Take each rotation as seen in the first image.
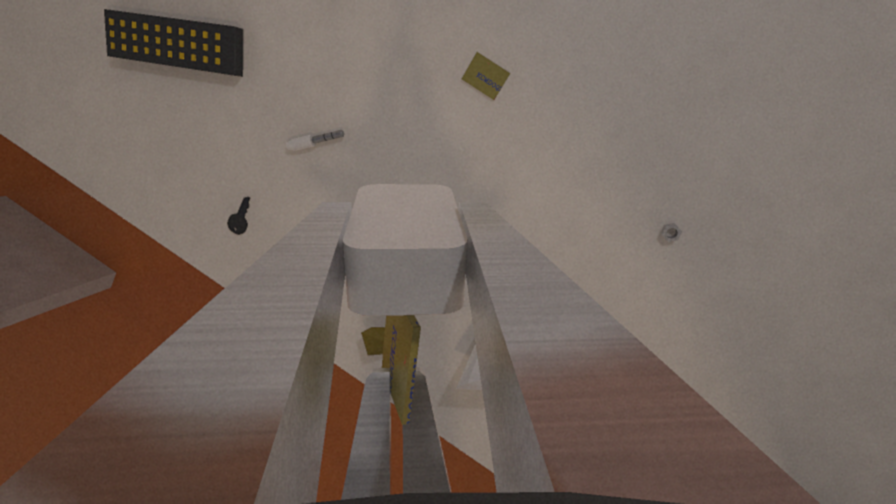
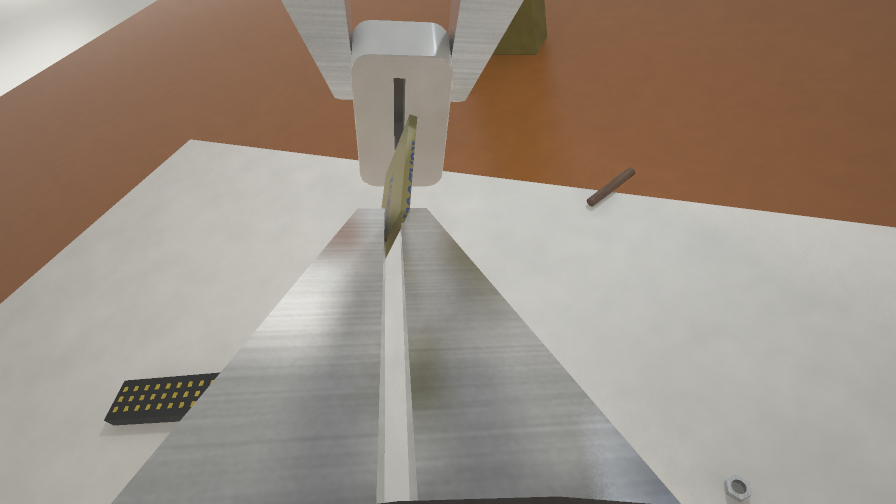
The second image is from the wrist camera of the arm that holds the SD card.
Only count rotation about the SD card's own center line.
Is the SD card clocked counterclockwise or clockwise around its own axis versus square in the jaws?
Counterclockwise
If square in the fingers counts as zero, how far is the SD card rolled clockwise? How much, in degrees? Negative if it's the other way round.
-16.1
